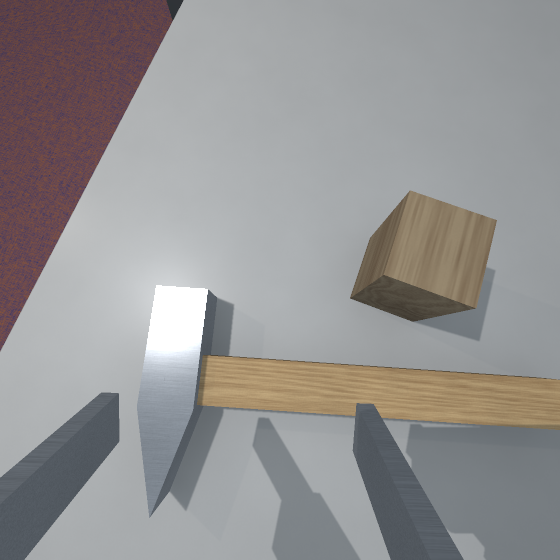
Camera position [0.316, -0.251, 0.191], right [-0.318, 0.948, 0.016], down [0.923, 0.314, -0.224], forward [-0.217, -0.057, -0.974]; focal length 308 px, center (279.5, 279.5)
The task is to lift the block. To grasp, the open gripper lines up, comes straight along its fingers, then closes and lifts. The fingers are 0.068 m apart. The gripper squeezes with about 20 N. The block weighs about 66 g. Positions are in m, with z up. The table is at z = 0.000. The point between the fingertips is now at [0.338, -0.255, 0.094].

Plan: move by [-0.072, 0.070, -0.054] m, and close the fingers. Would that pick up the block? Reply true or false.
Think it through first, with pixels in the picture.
Open fingertips: [364, 294] and [499, 300]
Their height above the table: 0.040 m
Way in: clear.
The fingers overlap it by 0.023 m from their tips.
Width at the pads: 0.042 m
Once gripped, the pads press on it about 5° from head-on.
Weight: about 66 g
Center of mass: [411, 265]
The pads can hold that.
Answer: true
